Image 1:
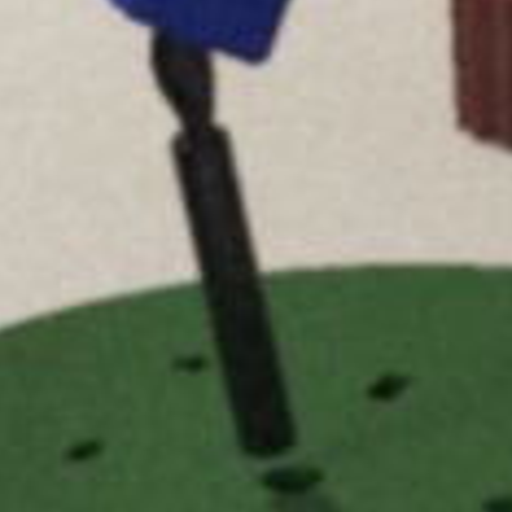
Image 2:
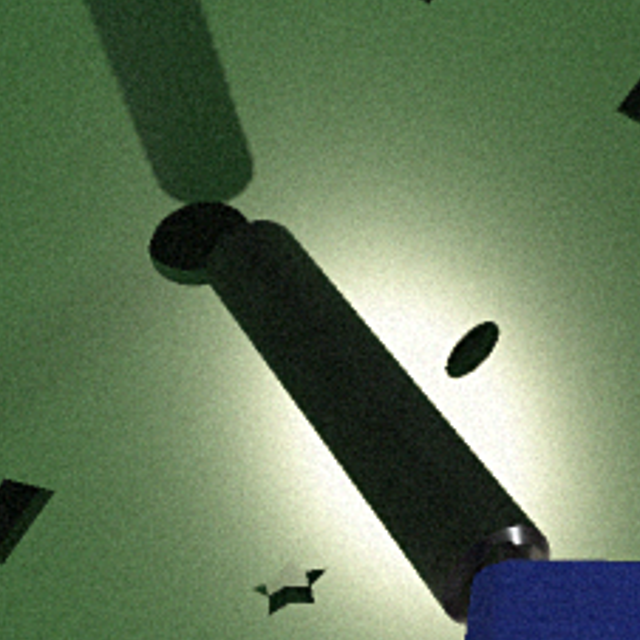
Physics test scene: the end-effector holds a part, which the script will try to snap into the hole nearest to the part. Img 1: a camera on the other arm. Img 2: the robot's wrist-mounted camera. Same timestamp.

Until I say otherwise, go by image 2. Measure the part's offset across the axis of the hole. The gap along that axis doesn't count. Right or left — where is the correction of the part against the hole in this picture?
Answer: Left

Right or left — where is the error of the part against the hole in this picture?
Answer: Right

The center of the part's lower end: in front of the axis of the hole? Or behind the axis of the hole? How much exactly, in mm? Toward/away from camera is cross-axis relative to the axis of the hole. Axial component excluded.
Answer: in front, 0.6 mm

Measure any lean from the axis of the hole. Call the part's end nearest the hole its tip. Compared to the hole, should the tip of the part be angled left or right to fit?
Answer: Right.

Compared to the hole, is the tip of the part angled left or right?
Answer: Left.

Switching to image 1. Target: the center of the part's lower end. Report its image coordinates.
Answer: (269, 448)

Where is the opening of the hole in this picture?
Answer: (291, 478)

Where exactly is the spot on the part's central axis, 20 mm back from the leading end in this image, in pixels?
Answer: (223, 245)

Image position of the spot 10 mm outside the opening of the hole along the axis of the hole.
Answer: (282, 377)

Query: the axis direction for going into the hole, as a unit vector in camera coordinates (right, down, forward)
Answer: [0.03, 0.83, 0.56]

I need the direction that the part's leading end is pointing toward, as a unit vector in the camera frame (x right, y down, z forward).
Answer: [0.15, 0.78, 0.61]

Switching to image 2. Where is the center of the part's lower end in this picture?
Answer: (249, 256)

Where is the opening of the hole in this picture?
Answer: (201, 244)

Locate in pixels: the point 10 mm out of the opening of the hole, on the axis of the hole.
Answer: (241, 340)

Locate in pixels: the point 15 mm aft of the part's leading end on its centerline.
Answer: (357, 396)

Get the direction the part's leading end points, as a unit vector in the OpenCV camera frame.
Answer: [-0.57, -0.46, 0.68]

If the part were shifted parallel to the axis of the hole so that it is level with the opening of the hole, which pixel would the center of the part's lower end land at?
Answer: (233, 223)

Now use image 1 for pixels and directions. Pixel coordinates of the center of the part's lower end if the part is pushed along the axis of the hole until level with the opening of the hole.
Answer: (273, 486)

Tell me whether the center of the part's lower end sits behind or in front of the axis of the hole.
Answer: in front

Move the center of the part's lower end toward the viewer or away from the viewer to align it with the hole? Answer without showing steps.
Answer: away
